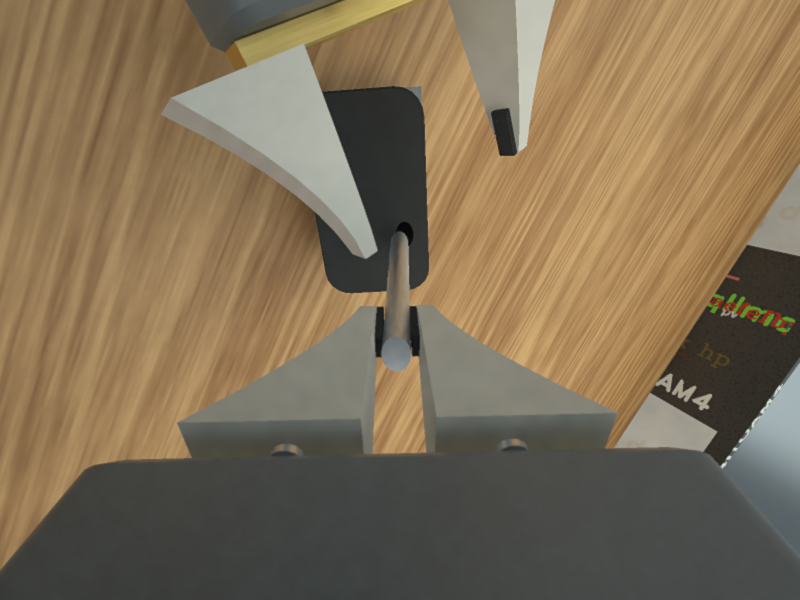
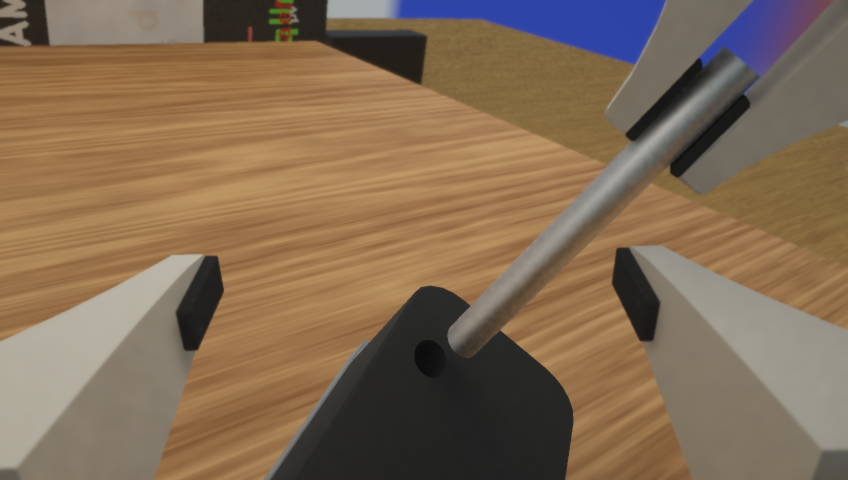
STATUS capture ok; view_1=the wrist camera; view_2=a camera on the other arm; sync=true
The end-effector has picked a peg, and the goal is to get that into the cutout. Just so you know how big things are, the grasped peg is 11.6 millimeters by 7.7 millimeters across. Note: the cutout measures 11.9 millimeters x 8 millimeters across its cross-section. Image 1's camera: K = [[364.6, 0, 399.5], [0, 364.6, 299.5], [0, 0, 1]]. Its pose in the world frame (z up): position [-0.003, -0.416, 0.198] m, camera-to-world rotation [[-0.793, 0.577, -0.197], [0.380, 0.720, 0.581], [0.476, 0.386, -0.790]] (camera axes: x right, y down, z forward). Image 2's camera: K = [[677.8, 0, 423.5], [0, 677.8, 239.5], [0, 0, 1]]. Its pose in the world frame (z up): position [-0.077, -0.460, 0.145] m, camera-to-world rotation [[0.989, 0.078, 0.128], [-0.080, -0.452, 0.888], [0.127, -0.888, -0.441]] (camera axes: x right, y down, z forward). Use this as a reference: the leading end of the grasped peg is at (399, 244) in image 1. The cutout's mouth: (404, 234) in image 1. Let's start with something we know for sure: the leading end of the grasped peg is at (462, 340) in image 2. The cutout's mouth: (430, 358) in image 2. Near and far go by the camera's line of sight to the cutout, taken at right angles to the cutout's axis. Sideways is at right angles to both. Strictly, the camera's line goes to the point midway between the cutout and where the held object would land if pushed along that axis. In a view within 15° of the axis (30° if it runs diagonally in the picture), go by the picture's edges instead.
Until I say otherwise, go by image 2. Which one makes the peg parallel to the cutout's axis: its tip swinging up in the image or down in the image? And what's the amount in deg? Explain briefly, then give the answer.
Tip at (462, 340)
50 mm back along its center line: (632, 171)
If it were straight, that would be at (631, 174)
The difference has a component of 2.0 px up in the image
At about 5.62 px/mm, that's 2.0 / 5.62 = 0.4 mm
Its tail end leans asin(0.4 / 50) = 0° that way
=> 0°
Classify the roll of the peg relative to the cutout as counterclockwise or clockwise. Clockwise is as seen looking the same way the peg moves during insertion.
Clockwise
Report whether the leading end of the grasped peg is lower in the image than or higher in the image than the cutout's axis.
Lower
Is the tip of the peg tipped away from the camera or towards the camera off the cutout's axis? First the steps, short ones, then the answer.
If it were straight, the peg would be seen about 57° from end-on
It's seen about 60° from end-on
Its tail end leans 60 - 57 = 3° away from the camera, so its tip points towards the camera
=> Towards
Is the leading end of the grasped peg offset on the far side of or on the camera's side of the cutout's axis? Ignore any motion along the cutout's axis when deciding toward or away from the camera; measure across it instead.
Far side
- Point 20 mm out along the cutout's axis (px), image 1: (404, 249)
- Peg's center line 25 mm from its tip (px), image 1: (398, 269)
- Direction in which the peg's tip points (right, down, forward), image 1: [0.01, -0.52, 0.86]
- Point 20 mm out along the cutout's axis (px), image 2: (487, 301)
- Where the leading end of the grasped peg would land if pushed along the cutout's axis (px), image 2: (441, 361)
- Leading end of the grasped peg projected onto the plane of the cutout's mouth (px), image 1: (399, 238)
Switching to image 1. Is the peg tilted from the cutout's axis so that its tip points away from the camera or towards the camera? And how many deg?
3° towards
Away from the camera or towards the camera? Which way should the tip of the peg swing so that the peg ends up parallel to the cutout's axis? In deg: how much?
3° away
